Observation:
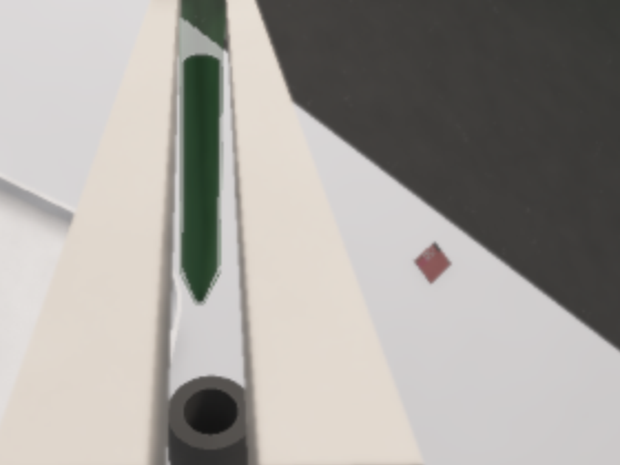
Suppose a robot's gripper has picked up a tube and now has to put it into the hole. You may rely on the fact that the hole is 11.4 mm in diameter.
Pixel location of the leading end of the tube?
(199, 302)
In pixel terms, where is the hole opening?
(210, 411)
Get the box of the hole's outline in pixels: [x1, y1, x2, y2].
[183, 388, 237, 434]
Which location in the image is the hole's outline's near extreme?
(211, 434)
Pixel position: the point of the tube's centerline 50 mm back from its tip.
(201, 82)
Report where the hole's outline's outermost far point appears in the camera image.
(210, 388)
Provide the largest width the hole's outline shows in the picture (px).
55 px
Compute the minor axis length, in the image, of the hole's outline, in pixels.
46 px
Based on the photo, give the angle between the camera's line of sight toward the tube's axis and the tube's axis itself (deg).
51°
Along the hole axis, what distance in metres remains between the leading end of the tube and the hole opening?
0.023 m
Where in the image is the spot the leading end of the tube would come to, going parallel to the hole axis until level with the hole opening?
(201, 390)
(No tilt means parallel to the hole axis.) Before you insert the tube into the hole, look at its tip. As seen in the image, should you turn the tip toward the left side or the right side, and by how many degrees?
The right side, 2 degrees
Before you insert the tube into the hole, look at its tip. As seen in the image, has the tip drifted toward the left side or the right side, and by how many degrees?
The left side, 2 degrees
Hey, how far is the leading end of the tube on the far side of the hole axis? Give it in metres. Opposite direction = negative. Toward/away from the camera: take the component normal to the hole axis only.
0.005
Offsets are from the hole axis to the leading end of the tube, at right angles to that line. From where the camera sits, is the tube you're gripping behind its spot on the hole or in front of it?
Behind
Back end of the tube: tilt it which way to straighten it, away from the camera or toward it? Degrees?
Toward the camera, 2°
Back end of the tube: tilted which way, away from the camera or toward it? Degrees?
Away from the camera, 2°
